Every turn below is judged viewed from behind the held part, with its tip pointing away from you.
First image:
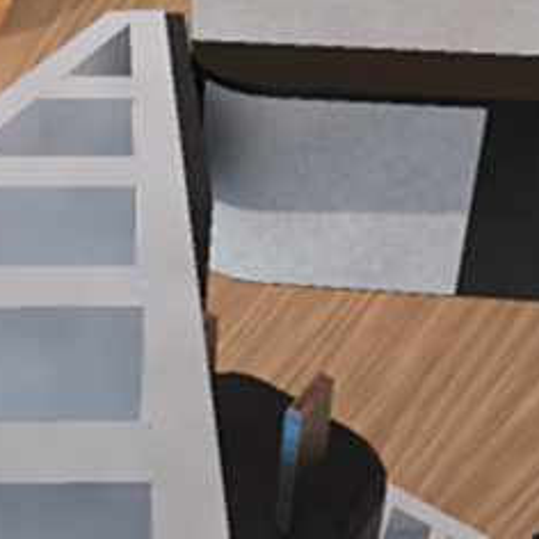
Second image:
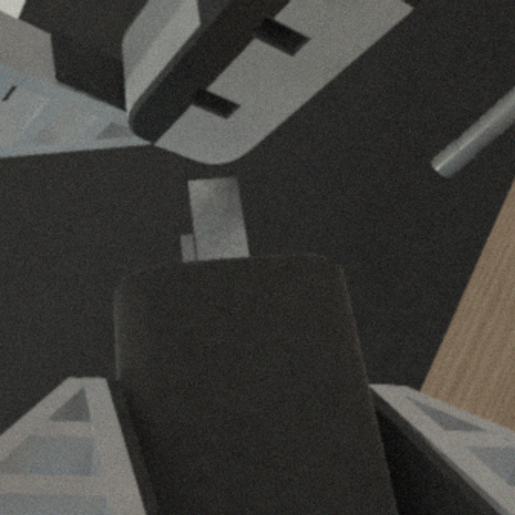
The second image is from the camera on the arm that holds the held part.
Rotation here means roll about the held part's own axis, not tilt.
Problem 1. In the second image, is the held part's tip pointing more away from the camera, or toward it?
Away

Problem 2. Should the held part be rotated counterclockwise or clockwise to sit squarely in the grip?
Clockwise
